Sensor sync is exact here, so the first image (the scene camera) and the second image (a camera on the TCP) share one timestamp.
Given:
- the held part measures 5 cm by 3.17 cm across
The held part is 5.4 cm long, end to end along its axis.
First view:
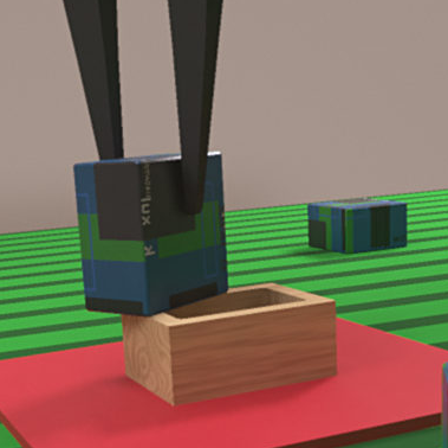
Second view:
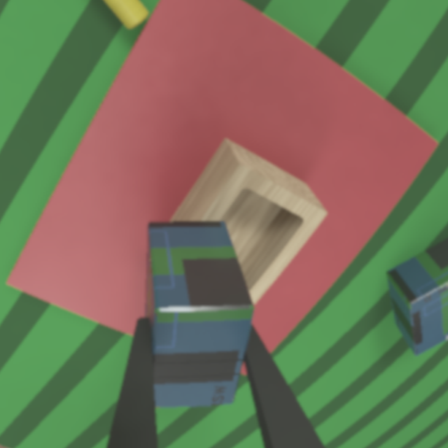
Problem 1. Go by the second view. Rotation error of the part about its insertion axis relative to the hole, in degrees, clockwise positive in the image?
-29
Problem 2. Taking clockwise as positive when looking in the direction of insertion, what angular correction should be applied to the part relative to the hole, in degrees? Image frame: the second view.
29°
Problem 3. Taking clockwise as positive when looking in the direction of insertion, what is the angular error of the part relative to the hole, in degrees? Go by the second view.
-29°
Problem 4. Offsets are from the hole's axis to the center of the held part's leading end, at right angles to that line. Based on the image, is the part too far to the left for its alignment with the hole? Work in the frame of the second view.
Yes
